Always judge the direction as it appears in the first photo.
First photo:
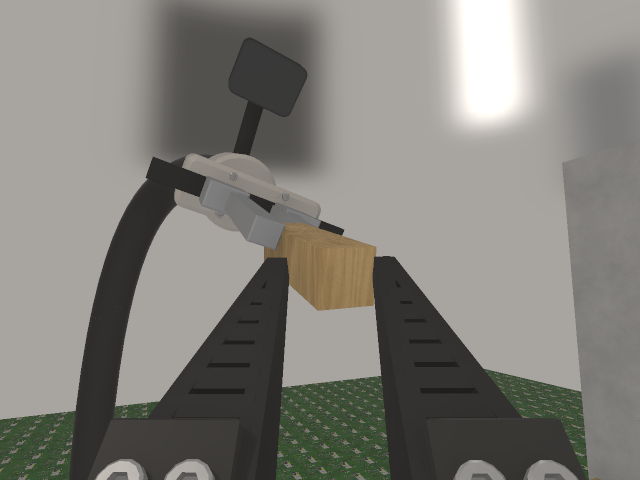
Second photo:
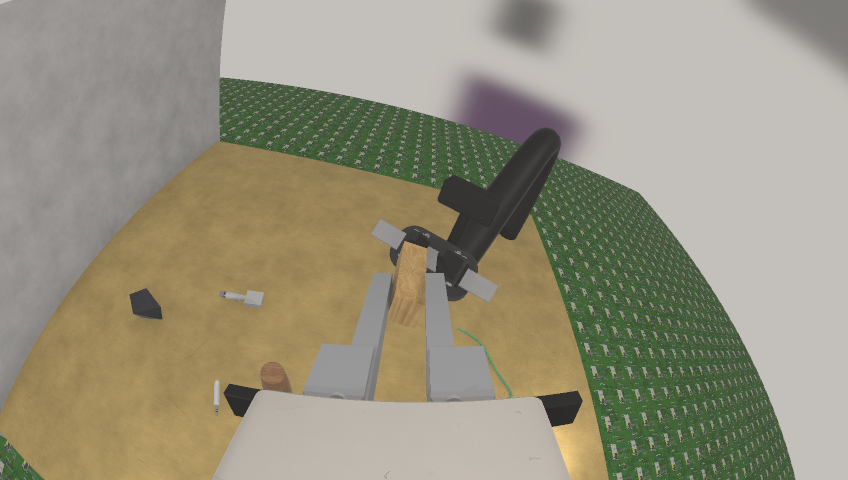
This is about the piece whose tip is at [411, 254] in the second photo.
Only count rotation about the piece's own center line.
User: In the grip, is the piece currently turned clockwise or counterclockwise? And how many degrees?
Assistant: 20° counterclockwise
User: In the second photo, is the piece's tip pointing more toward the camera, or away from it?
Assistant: away
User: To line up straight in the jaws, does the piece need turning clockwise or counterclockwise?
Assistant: clockwise
